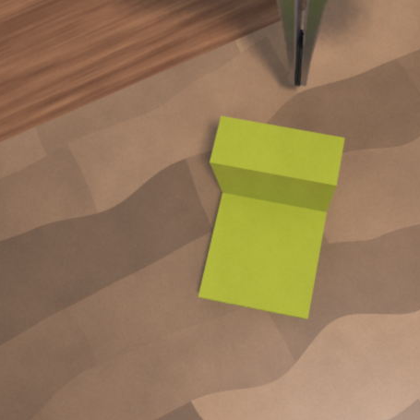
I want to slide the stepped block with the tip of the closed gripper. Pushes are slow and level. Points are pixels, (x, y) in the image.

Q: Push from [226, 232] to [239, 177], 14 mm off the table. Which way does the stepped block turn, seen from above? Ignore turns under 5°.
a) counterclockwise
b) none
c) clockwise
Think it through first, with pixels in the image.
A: In the image, it goes mostly up.
The center of mass is at [273, 198].
The push's line passes left of the center of mass.
Pushing up, left of the center of mass, turns it clockwise.
Answer: c
